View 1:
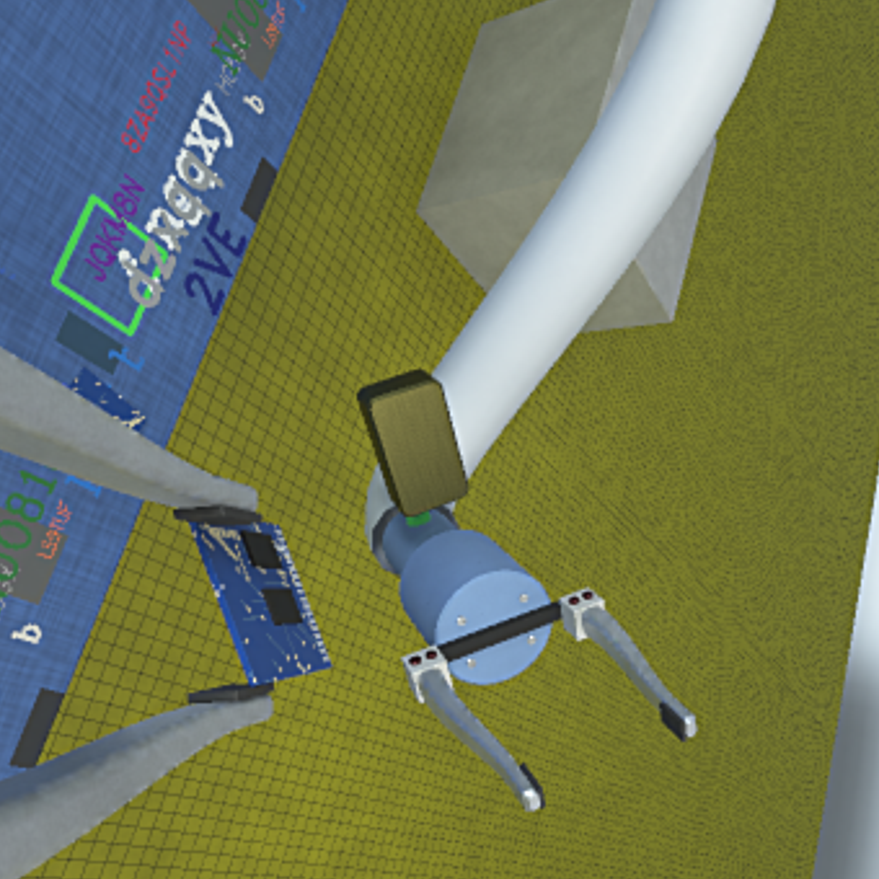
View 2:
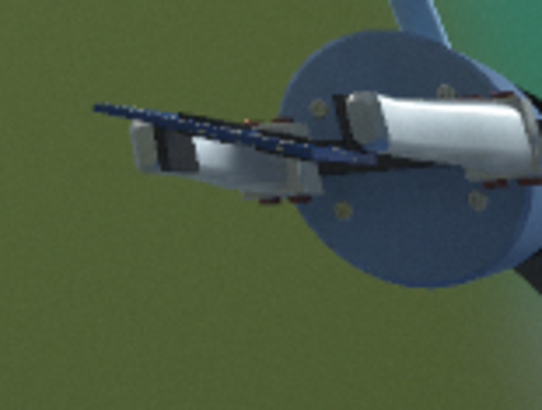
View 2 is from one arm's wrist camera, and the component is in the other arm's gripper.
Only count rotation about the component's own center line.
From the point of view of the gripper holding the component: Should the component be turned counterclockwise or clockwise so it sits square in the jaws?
Clockwise
